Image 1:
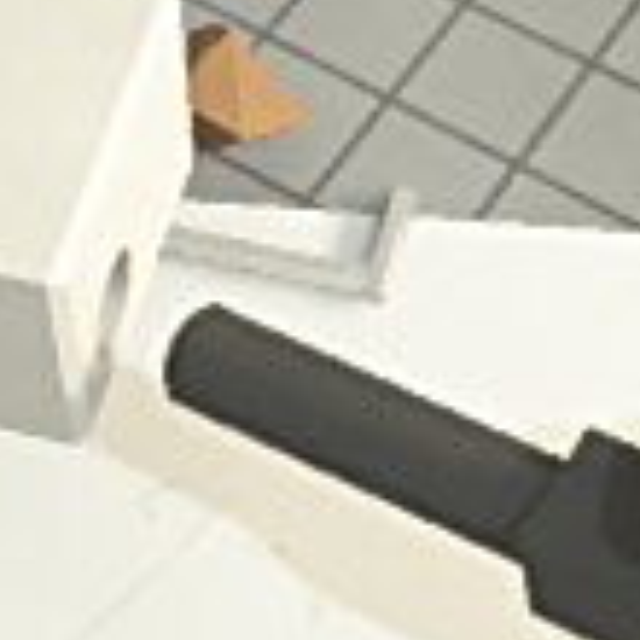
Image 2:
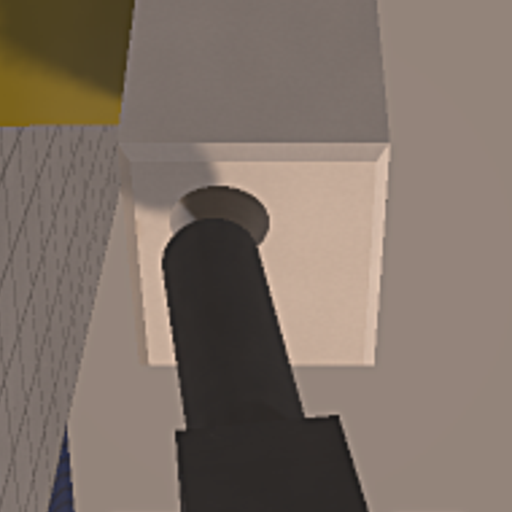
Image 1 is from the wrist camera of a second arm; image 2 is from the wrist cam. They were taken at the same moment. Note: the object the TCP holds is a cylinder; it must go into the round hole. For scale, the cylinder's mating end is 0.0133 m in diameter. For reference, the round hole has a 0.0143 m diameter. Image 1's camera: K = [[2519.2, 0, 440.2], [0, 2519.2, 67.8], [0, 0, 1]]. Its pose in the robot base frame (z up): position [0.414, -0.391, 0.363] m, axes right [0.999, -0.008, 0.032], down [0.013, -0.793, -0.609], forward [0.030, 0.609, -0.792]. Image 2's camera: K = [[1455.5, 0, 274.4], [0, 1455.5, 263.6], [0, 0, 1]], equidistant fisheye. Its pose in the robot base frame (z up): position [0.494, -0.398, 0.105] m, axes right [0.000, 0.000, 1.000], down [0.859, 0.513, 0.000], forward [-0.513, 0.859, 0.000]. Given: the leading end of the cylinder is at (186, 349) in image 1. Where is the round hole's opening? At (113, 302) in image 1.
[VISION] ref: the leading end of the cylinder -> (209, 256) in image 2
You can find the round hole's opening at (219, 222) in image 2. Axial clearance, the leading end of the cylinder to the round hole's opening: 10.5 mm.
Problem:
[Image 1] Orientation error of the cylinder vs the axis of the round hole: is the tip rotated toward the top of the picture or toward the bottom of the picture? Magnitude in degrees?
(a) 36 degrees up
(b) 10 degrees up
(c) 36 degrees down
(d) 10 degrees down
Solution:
b
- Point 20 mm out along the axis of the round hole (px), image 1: (269, 337)
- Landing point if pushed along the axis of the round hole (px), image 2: (212, 204)
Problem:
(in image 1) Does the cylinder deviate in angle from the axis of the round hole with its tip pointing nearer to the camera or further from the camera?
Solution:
Further
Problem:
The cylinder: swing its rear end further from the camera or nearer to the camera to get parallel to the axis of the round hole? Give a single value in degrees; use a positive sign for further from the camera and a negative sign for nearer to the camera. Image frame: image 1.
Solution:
15
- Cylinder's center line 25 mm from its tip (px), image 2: (230, 353)
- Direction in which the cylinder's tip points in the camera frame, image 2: [-0.14, -0.47, 0.87]
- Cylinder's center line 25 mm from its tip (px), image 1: (358, 428)
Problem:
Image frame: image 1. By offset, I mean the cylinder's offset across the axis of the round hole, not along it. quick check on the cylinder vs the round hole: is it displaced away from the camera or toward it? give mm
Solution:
toward the camera, 1.0 mm
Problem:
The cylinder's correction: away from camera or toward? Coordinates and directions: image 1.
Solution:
Away from the camera.
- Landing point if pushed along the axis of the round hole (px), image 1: (105, 330)
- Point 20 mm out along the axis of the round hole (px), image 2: (215, 326)
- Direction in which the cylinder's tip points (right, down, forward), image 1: [-0.86, -0.33, 0.39]
